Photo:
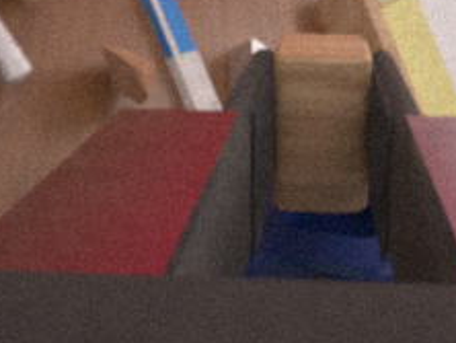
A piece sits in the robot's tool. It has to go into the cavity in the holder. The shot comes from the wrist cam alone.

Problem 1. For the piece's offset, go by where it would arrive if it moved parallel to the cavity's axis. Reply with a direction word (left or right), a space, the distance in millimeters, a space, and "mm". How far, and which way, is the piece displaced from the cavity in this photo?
left 3.4 mm
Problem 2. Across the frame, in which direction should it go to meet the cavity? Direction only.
right
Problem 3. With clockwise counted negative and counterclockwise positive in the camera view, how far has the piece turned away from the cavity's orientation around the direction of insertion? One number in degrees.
+9.8°
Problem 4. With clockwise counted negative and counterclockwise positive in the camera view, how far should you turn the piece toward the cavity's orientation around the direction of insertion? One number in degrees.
-9.8°
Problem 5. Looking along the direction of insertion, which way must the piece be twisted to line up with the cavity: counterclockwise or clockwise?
clockwise
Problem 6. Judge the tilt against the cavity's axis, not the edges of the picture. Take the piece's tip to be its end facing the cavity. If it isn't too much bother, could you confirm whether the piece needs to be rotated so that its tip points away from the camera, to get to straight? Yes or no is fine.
No
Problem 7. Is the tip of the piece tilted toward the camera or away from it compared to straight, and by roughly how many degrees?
Away from the camera, 3.5°
